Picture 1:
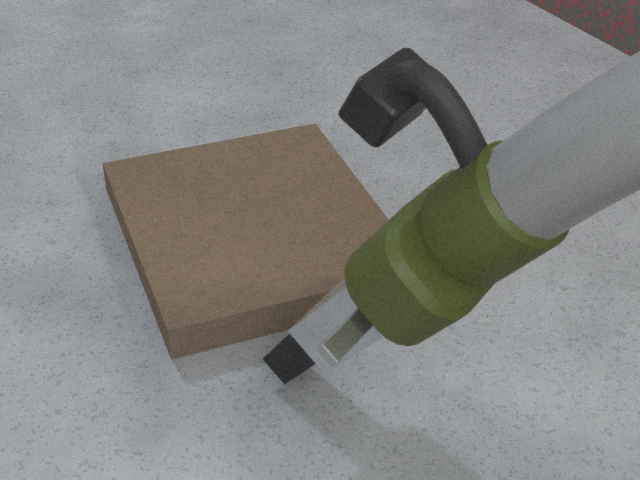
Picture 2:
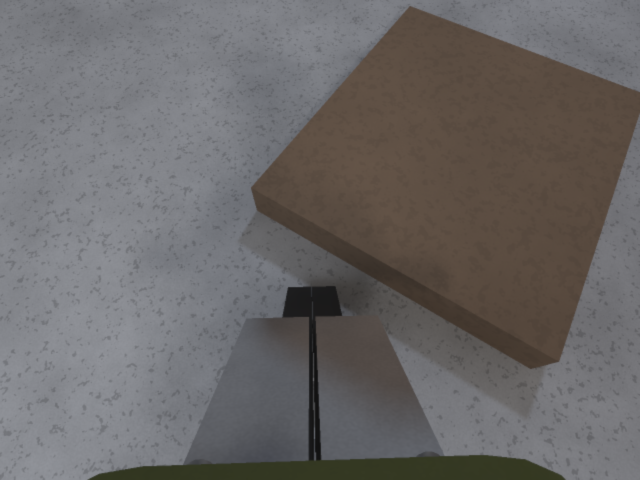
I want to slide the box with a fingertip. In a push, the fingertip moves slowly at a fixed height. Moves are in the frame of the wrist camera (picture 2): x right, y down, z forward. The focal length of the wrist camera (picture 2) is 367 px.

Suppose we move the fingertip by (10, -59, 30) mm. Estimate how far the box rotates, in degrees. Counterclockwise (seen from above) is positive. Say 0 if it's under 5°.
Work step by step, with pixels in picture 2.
The push goes from (312, 304) to (330, 189).
In picture 2, it goes mostly up.
The center of mass is at (457, 150). Projected to the push's height, it's at (455, 154).
The push's line passes left of the center of mass.
Pushing up, left of the center of mass, turns it clockwise.
Answer: -14
